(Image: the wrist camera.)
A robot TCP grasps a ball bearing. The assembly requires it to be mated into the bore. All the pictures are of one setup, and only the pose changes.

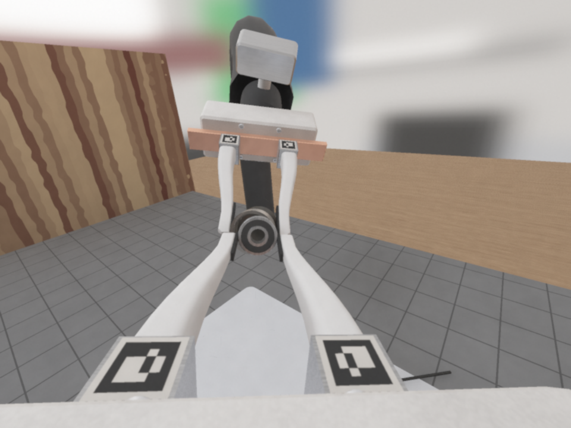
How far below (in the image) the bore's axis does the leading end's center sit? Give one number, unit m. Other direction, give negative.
-0.0002

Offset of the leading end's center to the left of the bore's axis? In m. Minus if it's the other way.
-0.0045

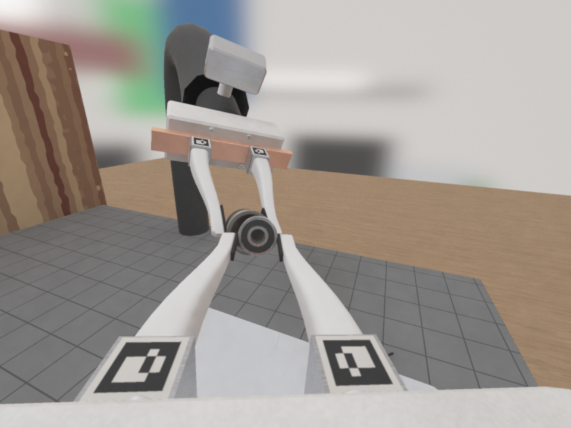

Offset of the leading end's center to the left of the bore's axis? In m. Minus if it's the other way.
-0.0039

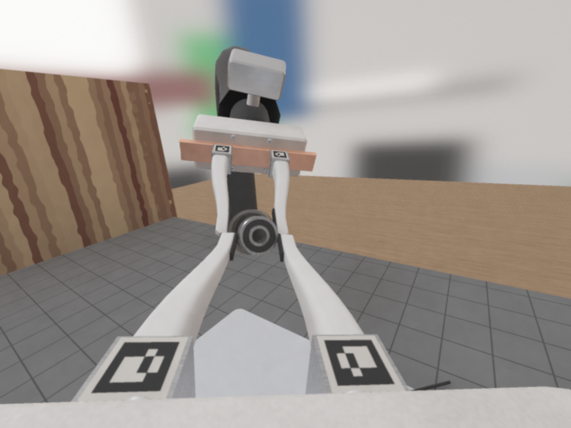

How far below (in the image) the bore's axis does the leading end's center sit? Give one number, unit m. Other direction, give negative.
+0.0011

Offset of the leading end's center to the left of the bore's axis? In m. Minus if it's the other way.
-0.0034
